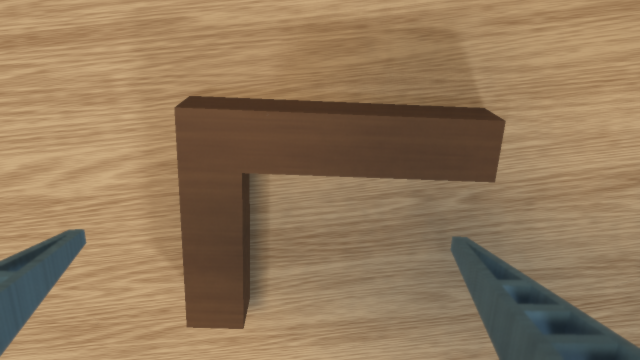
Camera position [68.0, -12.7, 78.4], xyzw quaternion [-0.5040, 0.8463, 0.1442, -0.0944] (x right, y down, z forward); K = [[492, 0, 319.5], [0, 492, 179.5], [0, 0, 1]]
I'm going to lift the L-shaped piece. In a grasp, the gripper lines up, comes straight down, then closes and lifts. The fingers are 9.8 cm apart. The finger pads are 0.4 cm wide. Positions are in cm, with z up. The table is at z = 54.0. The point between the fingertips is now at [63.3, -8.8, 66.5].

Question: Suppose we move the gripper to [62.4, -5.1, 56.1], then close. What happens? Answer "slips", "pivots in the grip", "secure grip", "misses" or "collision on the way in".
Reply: secure grip

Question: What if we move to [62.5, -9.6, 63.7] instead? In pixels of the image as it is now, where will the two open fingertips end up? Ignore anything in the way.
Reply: [157, 204] and [459, 210]

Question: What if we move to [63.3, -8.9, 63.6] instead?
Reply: [126, 195] and [429, 201]

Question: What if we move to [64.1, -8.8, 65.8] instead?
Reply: [78, 201] and [433, 209]

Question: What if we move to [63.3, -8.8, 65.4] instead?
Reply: [102, 218] and [441, 225]
